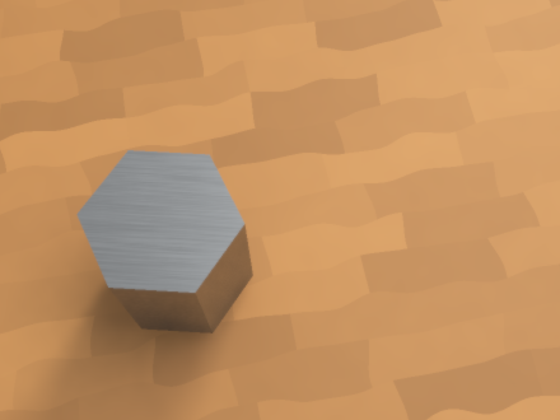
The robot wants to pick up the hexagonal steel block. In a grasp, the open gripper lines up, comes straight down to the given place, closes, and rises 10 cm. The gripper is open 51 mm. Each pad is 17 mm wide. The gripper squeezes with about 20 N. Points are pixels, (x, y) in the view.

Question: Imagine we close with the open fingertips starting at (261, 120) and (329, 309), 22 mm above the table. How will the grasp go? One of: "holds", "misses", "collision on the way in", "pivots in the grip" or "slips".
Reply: misses
